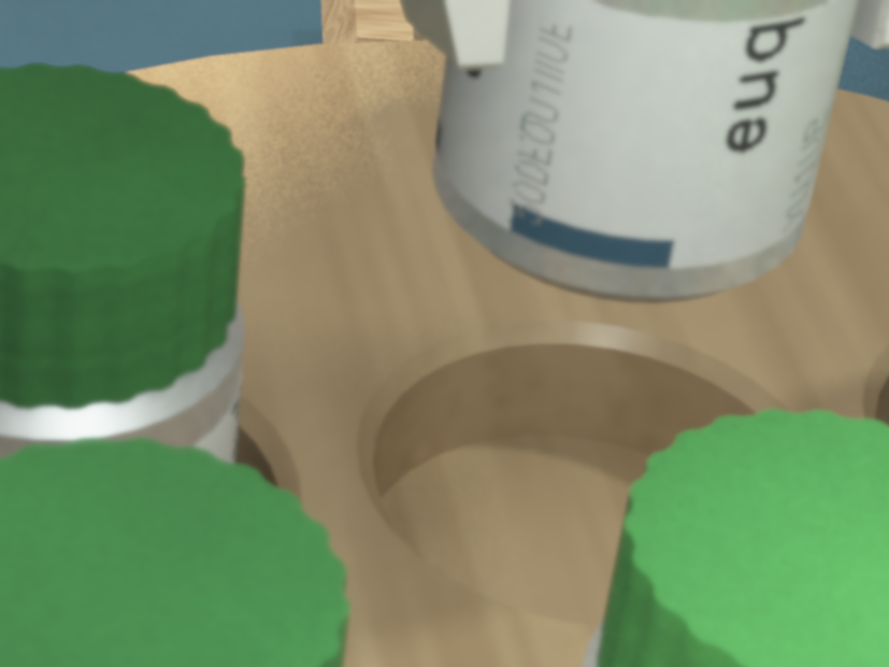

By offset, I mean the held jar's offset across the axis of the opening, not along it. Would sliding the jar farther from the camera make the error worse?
No

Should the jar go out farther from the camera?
Yes

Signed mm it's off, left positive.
2 mm

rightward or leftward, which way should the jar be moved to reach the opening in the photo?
rightward
